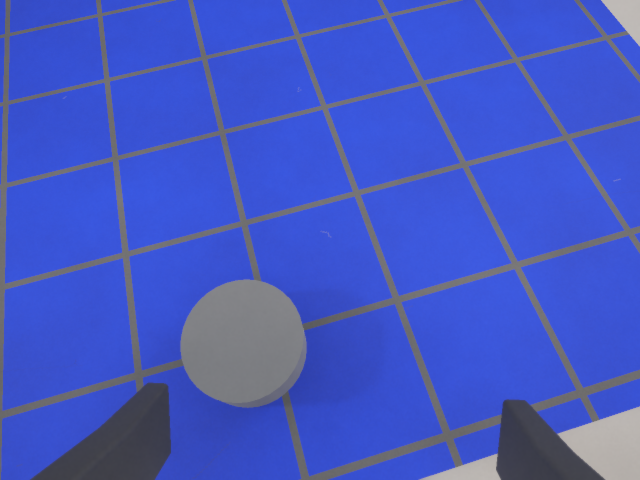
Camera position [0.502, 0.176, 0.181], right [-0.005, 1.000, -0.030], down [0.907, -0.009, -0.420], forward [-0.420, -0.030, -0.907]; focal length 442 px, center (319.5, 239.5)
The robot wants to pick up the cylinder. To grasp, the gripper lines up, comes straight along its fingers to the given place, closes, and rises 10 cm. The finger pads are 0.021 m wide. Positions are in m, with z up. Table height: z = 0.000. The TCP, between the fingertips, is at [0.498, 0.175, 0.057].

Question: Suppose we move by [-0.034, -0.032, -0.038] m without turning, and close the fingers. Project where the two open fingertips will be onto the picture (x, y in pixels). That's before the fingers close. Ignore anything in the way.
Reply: [133, 327] and [360, 337]

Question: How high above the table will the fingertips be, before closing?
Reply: 0.019 m

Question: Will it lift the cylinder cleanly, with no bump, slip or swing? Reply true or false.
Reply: true

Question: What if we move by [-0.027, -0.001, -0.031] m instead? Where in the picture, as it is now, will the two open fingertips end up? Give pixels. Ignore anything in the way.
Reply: [207, 342] and [452, 352]

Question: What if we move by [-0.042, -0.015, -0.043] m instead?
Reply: [184, 309] and [403, 317]

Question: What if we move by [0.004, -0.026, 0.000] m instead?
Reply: [67, 435] and [395, 453]
